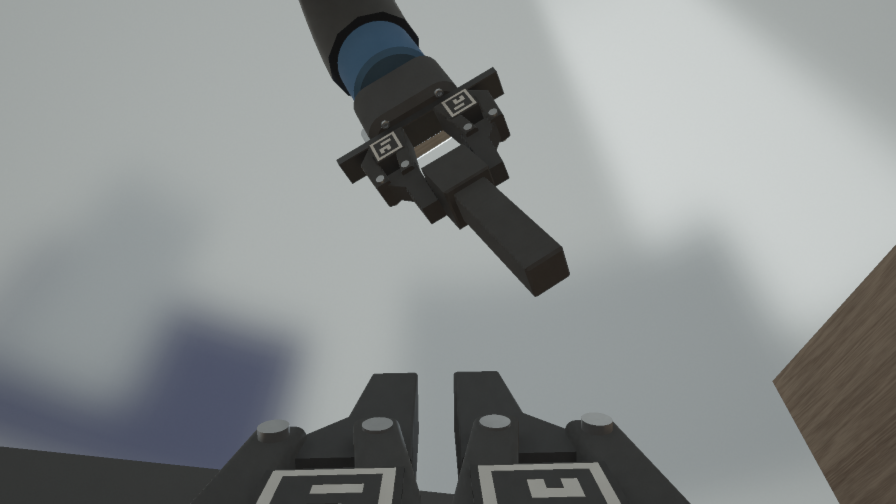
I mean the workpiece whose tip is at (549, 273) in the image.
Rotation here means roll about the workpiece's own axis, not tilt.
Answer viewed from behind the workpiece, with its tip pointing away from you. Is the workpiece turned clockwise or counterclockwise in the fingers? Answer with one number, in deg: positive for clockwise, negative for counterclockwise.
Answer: -4
